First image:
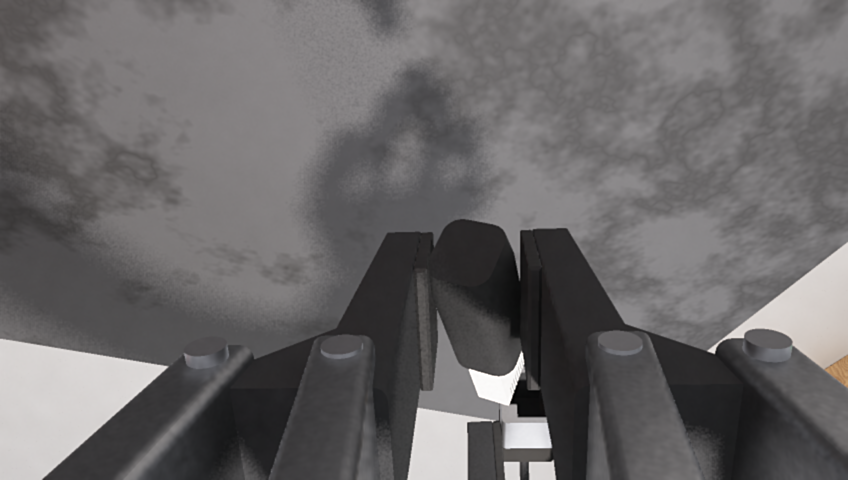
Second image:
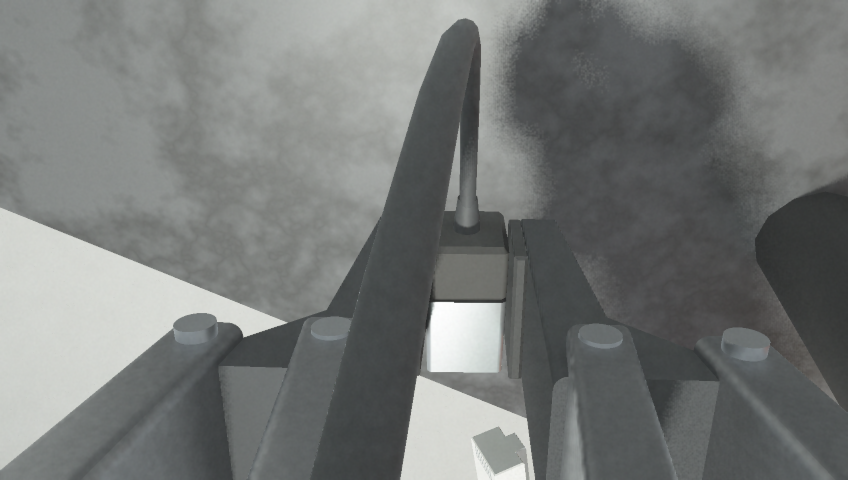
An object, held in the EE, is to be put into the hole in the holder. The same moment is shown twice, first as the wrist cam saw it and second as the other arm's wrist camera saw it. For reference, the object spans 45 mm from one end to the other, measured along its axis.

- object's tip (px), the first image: (503, 377)
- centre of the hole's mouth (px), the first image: (530, 394)
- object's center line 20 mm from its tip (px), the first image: (489, 329)
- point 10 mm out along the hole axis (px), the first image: (532, 375)
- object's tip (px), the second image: (496, 449)
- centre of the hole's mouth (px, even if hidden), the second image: (463, 347)
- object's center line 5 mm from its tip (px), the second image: (499, 466)
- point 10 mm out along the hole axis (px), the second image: (462, 385)
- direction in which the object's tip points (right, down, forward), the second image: [-0.15, -0.85, -0.50]
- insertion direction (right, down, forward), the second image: [0.00, -0.86, -0.51]
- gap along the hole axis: 21.8 mm
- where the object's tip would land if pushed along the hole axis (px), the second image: (502, 368)
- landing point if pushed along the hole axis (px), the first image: (501, 418)
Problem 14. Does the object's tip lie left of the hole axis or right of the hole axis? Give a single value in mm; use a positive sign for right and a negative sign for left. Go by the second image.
7.7
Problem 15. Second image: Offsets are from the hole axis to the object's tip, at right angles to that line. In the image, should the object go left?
Yes
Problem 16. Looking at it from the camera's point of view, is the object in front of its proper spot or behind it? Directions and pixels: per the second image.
front
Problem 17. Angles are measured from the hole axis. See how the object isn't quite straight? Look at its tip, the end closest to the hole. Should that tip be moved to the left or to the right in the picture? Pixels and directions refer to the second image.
Right
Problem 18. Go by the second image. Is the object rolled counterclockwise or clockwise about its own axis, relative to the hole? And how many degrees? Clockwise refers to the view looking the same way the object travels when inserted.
22° clockwise
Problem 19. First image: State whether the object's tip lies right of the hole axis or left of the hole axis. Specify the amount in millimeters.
6.4 mm left
